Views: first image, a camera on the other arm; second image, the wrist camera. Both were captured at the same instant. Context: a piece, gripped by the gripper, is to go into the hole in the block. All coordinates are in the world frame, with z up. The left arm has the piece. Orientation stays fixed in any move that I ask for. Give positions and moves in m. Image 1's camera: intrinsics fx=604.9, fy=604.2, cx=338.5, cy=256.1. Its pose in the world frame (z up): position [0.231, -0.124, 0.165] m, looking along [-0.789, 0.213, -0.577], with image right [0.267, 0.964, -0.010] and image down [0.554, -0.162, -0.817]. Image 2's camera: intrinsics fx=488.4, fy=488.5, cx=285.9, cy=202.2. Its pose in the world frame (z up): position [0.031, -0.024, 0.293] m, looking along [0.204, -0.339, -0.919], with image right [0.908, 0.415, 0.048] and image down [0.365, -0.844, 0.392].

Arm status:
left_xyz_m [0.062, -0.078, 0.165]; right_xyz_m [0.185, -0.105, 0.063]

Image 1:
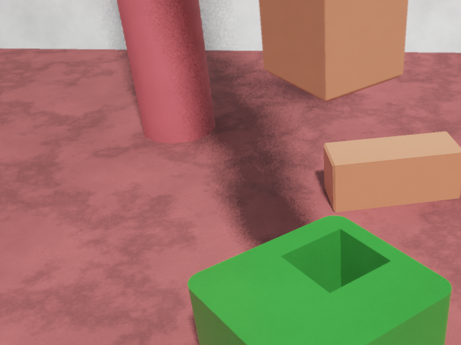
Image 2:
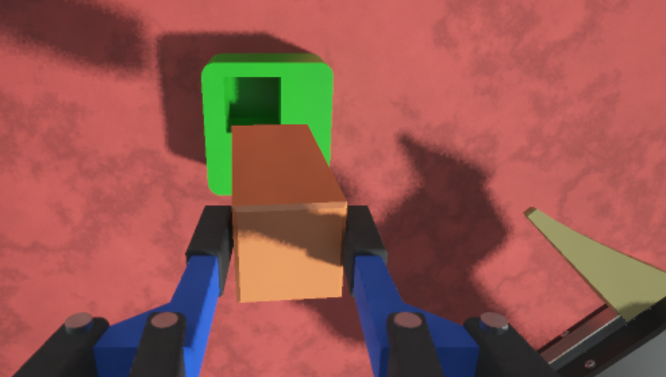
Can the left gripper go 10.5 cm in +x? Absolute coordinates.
[0.167, -0.078, 0.165]
